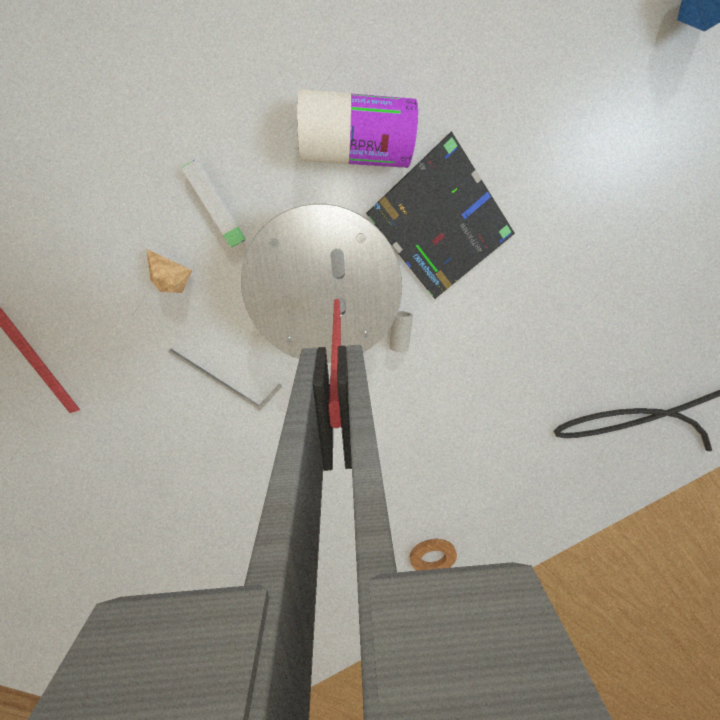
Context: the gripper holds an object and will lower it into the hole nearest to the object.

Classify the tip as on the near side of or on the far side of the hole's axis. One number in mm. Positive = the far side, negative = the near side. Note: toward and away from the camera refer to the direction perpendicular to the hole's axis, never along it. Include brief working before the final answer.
Tip at (337,306), hole at (341,307)
Gap along the axis ≈ 18.9 mm
Pushed straight in, it lands at (337,295)
Its miss has a component of 12.2 px to the near side
Scale that way ≈ 2.07 px/mm
Offset = 12.2 / 2.07 = 5.9 mm
Final answer: -5.9
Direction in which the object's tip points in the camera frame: [-0.06, -0.44, 0.90]
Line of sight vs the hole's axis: 17 degrees
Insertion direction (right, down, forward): [-0.06, -0.44, 0.90]
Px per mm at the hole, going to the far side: 2.0
